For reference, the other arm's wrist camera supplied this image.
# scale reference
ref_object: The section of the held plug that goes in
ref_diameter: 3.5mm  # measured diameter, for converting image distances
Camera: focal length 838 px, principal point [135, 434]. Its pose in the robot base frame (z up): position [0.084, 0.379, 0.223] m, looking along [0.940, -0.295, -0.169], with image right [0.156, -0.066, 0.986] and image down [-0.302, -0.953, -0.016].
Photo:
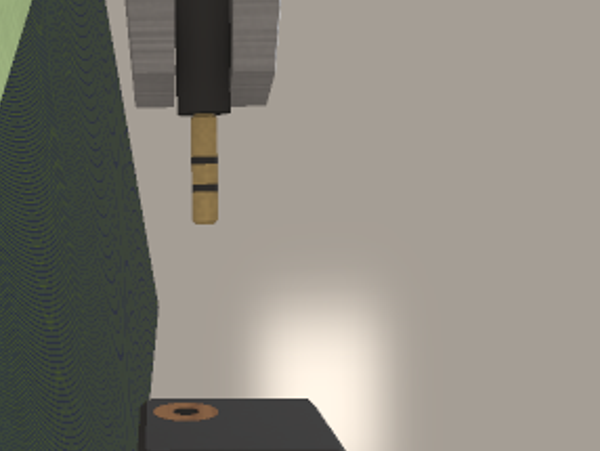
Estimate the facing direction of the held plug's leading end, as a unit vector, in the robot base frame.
[-0.02, -1.00, -0.03]
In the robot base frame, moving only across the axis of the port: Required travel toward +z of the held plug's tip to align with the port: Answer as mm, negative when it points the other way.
-3
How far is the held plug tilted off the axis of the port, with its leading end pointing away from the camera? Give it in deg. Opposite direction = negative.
-2
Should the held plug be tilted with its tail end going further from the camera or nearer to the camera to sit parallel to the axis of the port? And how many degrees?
nearer, 2 degrees
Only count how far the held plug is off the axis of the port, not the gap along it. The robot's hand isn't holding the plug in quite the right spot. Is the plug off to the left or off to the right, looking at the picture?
It's off to the right.
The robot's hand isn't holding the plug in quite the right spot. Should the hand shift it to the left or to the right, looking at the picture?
It should shift it to the left.
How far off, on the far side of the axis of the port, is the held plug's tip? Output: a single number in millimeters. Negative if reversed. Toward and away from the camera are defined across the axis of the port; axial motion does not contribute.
-2
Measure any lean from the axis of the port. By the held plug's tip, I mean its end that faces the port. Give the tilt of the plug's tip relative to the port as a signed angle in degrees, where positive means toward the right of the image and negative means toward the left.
+2°
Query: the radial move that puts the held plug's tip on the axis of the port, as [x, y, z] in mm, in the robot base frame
[1.3, 0.1, -2.6]
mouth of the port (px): [185, 411]
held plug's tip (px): [205, 224]
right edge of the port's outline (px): [199, 411]
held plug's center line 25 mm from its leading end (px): [202, 21]
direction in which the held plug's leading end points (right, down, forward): [0.04, 0.96, 0.28]
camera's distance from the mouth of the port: 12.3 cm
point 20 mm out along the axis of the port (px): [186, 274]
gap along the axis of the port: 27 mm
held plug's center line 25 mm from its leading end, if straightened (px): [208, 20]
